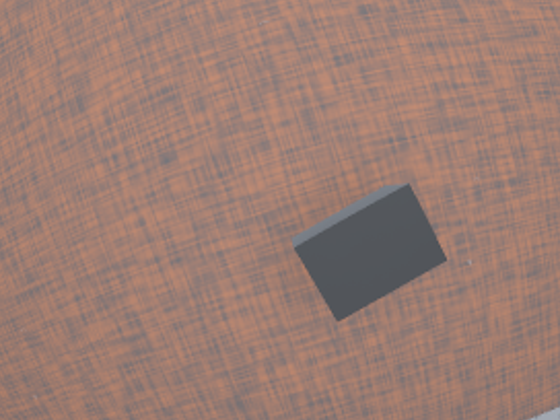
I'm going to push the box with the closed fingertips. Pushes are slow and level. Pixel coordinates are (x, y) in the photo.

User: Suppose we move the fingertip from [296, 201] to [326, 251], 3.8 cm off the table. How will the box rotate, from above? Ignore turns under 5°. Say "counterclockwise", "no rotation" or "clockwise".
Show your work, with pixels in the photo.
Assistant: In the photo, it goes mostly down.
The center of mass is at [364, 247]. Projected to the push's height, it's at [368, 250].
The push's line passes left of the center of mass.
Pushing down, left of the center of mass, turns it counterclockwise.
Answer: counterclockwise
